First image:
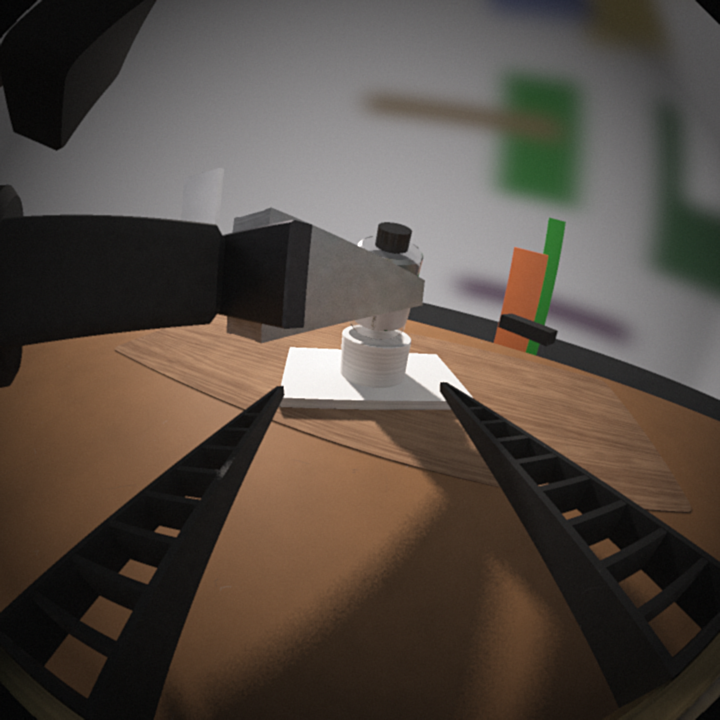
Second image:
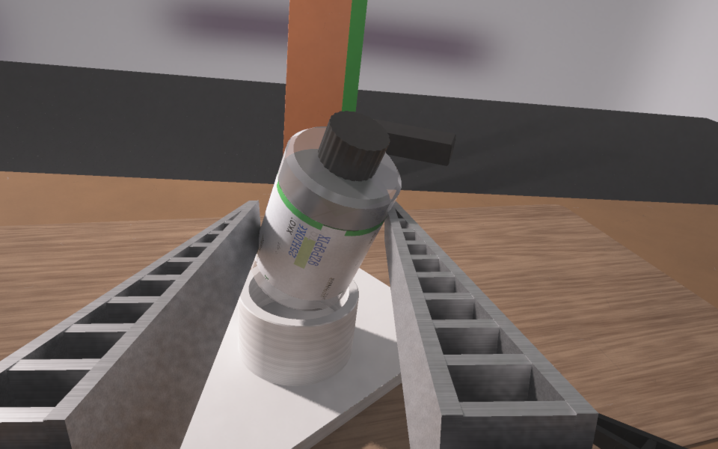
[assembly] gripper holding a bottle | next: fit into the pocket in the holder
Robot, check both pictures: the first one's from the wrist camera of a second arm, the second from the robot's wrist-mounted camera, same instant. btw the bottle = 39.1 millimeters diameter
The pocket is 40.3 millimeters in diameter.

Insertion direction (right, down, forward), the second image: [-0.11, 0.89, 0.45]
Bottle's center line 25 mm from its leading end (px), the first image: (382, 292)
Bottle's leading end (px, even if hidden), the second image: (299, 272)
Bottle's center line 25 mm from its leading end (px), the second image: (318, 228)
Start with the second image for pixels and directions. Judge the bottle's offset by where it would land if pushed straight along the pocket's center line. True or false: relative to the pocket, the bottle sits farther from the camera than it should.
False
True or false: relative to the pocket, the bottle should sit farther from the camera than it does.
True
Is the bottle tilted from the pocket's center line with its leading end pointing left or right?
Left
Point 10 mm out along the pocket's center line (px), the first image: (378, 321)
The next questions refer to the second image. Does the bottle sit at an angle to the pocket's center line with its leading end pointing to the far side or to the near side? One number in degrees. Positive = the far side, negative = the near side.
17.0
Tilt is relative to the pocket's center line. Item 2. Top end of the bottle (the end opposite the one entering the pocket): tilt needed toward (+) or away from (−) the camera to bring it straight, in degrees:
-17.0°
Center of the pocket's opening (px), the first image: (377, 334)
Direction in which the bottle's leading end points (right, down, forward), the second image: [-0.34, 0.68, 0.65]
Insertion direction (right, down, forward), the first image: [-0.11, 0.91, 0.39]
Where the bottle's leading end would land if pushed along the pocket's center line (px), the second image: (298, 291)
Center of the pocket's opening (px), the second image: (299, 288)
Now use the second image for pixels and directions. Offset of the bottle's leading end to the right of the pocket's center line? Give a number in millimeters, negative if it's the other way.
-0.3
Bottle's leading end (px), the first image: (376, 322)
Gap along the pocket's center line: 9.2 mm
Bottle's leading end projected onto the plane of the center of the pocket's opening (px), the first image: (375, 335)
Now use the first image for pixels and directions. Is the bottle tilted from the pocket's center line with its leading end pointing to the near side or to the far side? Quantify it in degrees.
20.9° to the far side
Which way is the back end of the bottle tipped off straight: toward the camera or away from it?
The back end is tipped toward the camera.
